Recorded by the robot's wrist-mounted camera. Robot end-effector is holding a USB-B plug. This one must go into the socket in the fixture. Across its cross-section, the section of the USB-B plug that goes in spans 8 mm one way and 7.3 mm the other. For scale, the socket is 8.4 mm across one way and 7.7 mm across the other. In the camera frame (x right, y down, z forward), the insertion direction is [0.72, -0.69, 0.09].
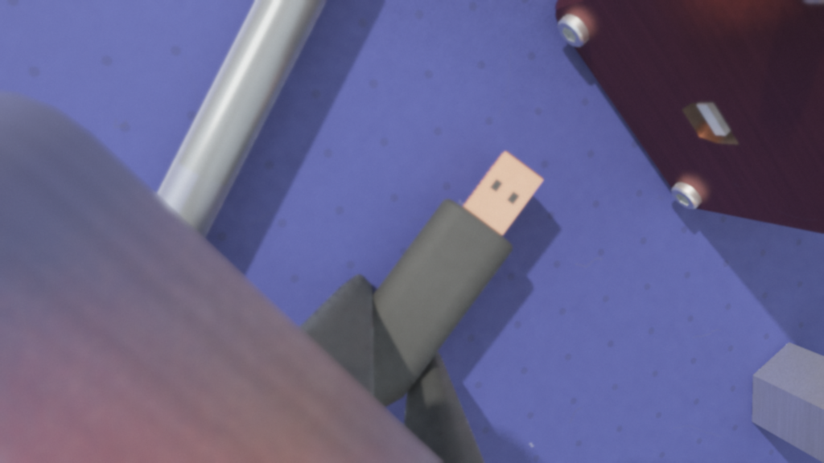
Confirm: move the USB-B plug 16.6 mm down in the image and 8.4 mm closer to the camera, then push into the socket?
No. Swing the USB-B plug's rear end 9 deg up in the image and 6 deg closer to the camera, pivoting on its tip. Roll it 19 deg clockwise, as seen from its rear end. Then make that move, and guide it straight in.
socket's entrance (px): (707, 123)
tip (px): (521, 166)
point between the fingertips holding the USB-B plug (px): (391, 321)
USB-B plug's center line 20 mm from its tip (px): (451, 259)
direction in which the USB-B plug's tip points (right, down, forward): [0.60, -0.80, 0.01]
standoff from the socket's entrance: 23.7 mm
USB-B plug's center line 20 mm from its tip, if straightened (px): (438, 246)
